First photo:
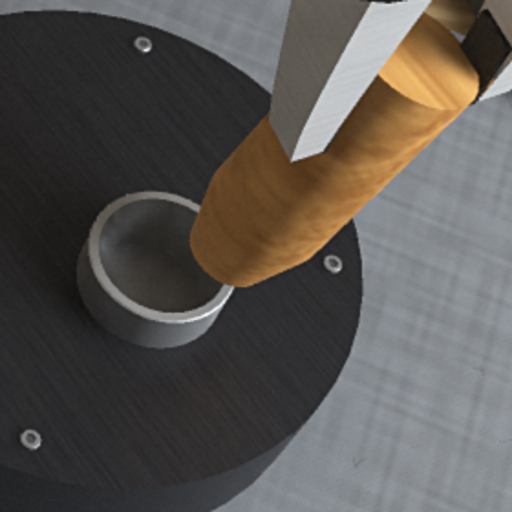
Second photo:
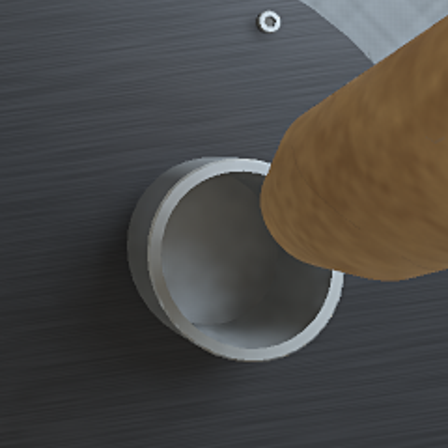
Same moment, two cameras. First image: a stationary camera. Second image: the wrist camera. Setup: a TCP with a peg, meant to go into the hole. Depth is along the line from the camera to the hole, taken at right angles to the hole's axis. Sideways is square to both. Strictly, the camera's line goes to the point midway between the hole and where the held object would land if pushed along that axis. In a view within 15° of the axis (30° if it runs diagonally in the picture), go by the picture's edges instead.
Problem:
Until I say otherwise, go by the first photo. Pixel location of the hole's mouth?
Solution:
[163, 254]

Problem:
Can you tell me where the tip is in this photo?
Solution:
[226, 252]

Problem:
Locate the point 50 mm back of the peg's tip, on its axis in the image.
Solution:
[353, 120]

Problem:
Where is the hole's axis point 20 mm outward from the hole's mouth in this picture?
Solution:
[186, 210]

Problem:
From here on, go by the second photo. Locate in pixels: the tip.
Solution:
[315, 210]

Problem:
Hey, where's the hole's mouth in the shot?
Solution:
[246, 258]

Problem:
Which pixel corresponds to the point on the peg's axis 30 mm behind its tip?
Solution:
[418, 163]

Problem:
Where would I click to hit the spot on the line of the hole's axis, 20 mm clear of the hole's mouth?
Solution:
[300, 274]

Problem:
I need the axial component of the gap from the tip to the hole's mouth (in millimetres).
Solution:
9.2 mm

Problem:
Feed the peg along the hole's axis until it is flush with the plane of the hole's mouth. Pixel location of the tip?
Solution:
[290, 206]

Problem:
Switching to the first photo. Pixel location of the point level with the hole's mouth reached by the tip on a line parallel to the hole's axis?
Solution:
[214, 271]

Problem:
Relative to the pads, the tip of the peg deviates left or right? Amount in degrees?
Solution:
left, 23 degrees

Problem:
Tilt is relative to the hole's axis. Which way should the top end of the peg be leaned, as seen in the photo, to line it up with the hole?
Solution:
Left

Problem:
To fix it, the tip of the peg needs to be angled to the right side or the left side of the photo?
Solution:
It needs to be angled to the right side.

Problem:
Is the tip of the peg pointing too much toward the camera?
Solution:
Yes

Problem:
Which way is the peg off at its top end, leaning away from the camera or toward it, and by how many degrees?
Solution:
Away from the camera, 12°

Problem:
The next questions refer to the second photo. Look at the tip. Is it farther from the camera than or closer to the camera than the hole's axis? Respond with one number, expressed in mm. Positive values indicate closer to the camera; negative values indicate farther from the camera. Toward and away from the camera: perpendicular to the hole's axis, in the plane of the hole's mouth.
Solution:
-6.5

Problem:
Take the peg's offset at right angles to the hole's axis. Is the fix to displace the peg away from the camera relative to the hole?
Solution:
No
